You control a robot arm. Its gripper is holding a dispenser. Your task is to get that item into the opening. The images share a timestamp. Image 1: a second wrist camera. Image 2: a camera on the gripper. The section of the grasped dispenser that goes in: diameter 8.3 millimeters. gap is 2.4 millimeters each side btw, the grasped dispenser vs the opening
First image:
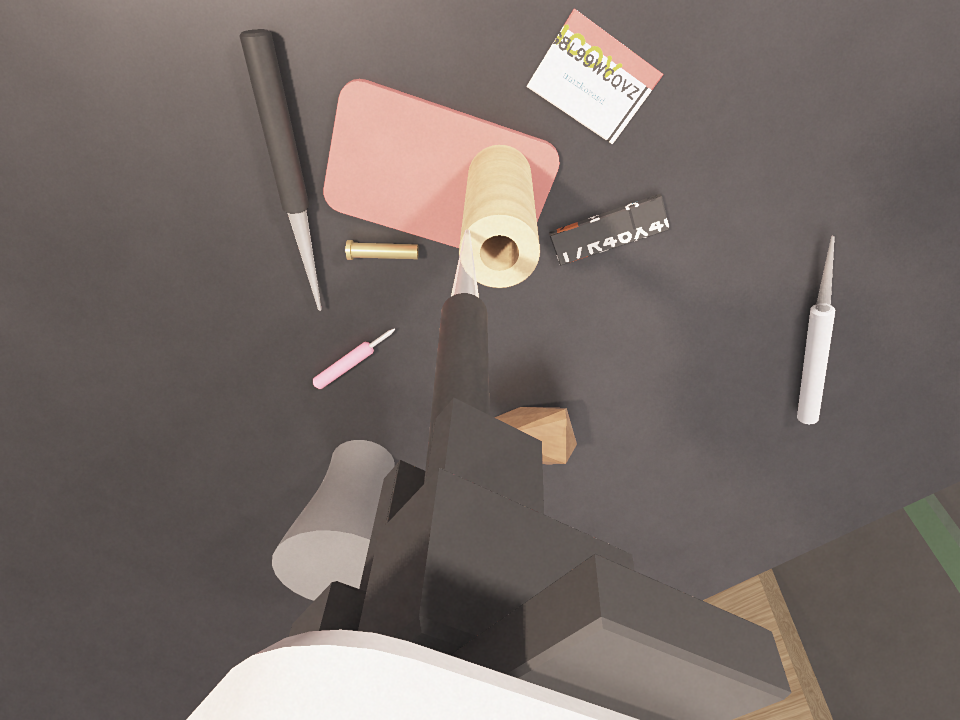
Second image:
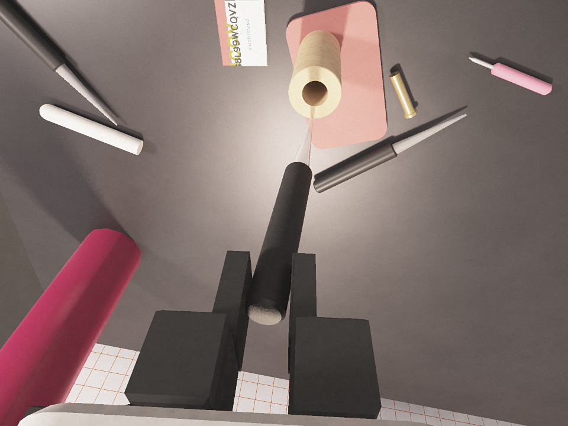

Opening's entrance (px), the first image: (499, 253)
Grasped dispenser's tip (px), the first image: (467, 231)
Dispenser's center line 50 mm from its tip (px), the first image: (464, 306)
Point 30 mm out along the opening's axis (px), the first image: (499, 300)
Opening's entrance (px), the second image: (314, 93)
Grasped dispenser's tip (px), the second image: (312, 118)
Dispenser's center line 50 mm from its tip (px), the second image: (299, 169)
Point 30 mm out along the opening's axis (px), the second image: (312, 119)
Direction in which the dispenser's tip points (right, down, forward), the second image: [0.16, -0.63, 0.76]
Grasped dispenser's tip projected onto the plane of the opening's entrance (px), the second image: (312, 118)
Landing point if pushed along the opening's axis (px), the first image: (467, 231)

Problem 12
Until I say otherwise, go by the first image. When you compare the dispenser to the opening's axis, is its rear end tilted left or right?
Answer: Right

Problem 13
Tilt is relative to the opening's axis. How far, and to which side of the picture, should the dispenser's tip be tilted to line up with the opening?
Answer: 2° to the right

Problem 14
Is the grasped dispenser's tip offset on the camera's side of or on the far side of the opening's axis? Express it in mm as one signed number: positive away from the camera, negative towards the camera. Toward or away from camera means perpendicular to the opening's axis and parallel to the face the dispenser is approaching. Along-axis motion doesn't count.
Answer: -7.3

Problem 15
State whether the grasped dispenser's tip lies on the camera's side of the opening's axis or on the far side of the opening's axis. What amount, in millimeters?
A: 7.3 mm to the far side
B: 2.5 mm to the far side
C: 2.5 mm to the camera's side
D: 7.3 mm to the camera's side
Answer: D

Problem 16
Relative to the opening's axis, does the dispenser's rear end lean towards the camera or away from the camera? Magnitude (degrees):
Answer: Towards, 3°

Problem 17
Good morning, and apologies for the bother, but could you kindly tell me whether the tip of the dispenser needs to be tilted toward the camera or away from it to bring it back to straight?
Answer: Toward

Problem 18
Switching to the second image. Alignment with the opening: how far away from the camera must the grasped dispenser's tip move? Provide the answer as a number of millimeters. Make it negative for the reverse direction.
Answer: -13.1

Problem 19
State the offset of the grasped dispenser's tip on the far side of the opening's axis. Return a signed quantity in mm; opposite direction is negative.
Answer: 13.1
